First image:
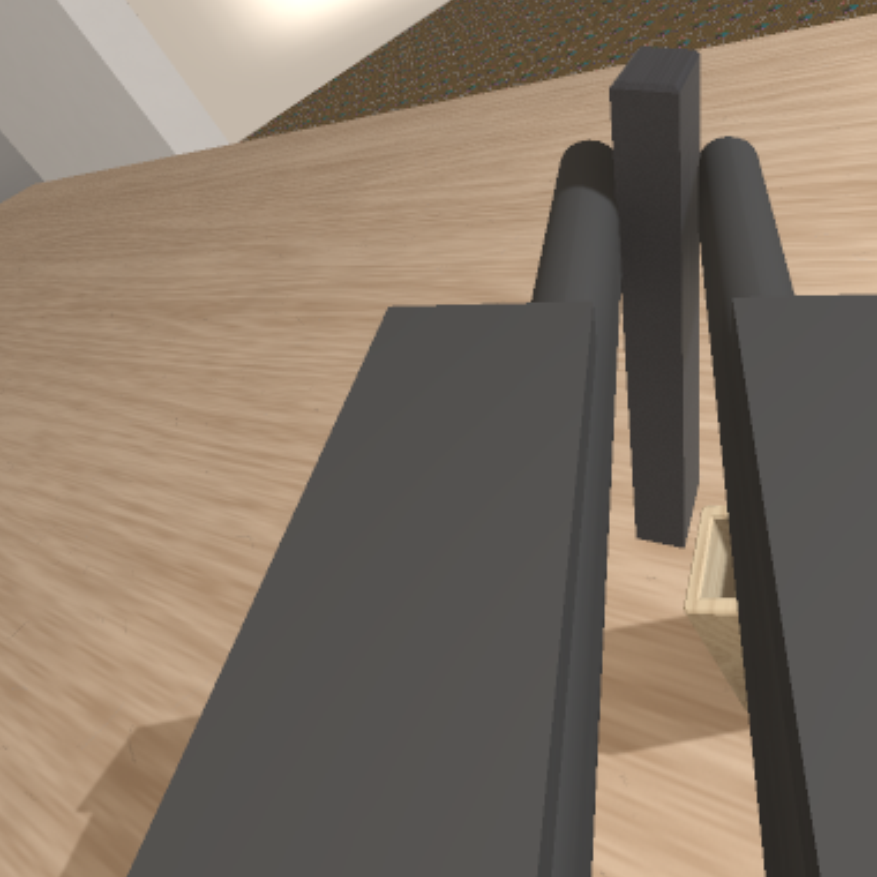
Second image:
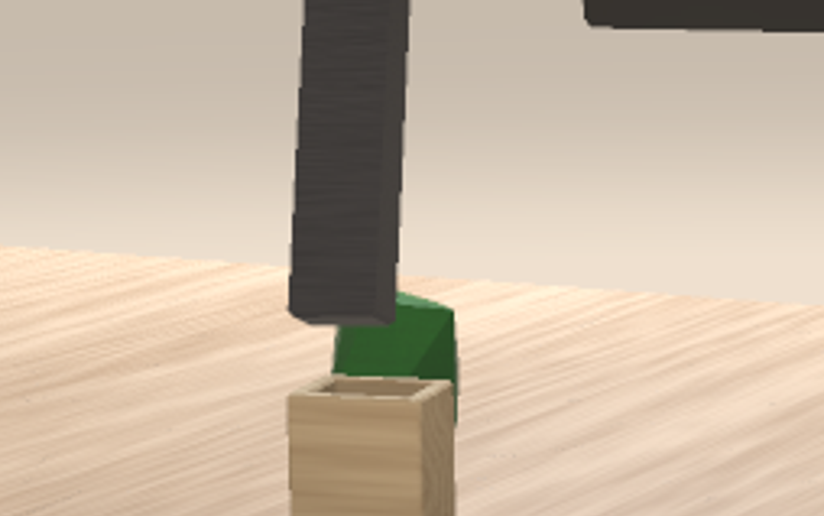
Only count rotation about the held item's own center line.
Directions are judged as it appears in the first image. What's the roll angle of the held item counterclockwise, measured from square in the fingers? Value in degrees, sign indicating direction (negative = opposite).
-14

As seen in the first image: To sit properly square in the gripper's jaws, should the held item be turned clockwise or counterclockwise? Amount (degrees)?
14° counterclockwise

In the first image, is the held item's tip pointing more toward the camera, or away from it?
Away

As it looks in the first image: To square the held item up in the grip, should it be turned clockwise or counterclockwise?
Counterclockwise
